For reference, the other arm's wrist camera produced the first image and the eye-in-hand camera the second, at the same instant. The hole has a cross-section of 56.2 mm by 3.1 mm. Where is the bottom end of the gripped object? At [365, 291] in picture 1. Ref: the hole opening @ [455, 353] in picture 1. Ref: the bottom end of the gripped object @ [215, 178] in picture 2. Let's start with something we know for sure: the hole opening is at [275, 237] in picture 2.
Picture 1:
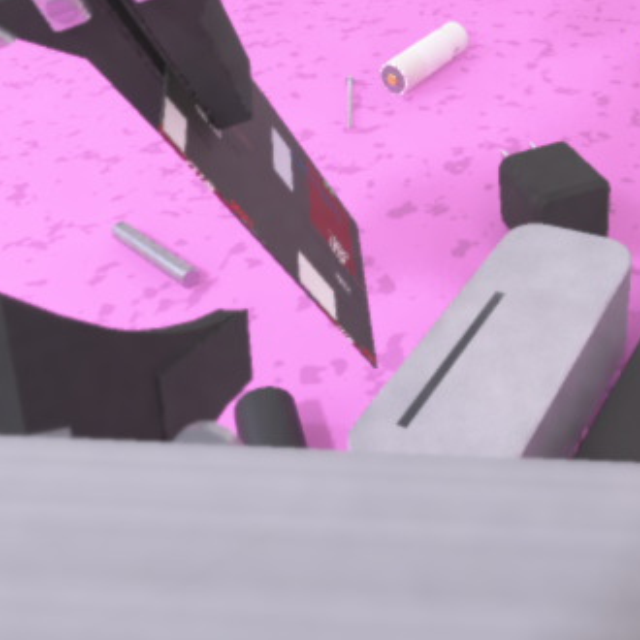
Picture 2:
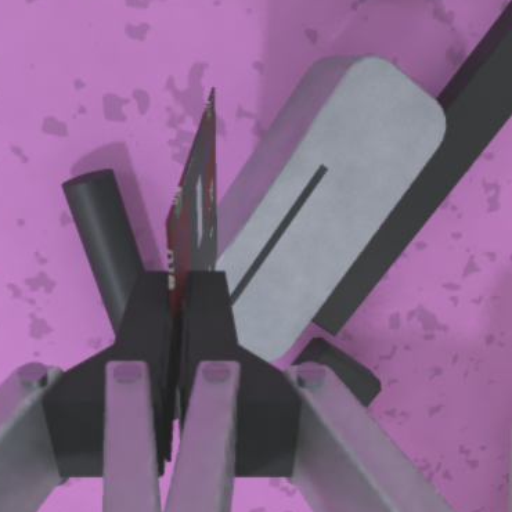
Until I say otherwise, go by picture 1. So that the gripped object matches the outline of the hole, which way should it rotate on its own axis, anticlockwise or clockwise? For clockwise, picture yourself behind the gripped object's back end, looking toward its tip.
clockwise
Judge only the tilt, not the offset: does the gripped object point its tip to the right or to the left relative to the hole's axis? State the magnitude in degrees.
right, 17°
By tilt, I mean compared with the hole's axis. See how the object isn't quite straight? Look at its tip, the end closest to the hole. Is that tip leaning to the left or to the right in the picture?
Right
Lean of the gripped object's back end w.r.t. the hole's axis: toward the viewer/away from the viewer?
toward
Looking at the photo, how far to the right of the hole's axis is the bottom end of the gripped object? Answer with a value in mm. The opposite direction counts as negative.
-21.3
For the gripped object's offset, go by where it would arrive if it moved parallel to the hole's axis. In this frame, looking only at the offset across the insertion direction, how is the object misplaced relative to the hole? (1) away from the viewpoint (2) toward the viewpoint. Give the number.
1
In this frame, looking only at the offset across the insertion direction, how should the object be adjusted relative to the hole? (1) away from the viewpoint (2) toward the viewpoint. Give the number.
2
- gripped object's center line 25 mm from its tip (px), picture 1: [323, 237]
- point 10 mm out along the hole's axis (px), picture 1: [451, 326]
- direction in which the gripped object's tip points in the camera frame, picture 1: [0.33, 0.51, 0.79]
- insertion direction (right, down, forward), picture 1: [0.09, 0.74, 0.67]
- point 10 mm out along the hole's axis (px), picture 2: [284, 245]
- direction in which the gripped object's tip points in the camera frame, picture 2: [0.09, -0.57, 0.82]
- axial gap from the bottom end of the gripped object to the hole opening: 8.2 mm
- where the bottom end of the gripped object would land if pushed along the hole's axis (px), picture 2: [209, 173]
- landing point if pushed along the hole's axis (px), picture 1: [370, 313]
